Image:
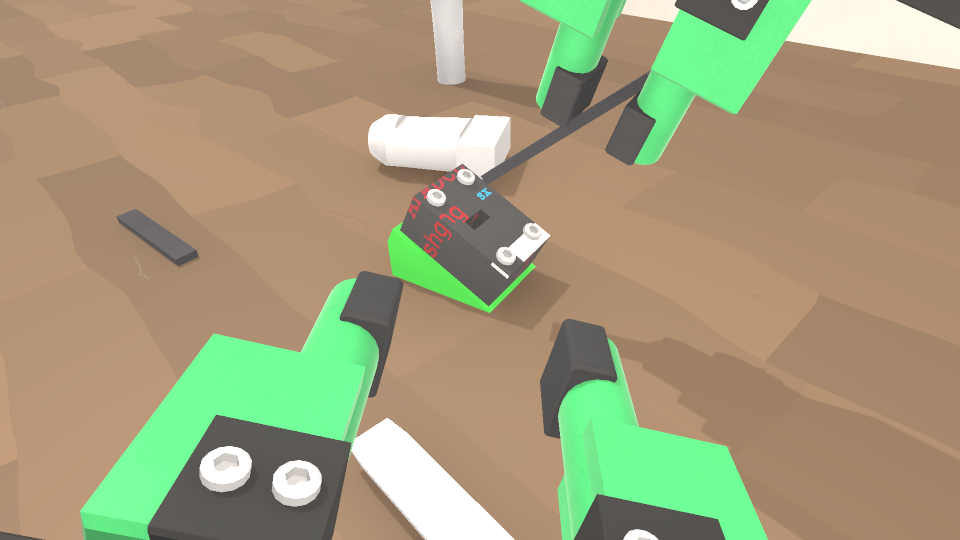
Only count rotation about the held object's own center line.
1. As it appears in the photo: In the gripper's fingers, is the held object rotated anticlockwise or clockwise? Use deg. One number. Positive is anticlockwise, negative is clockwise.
7

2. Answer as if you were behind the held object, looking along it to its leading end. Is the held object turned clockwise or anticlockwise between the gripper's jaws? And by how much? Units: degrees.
Anticlockwise, 7 degrees
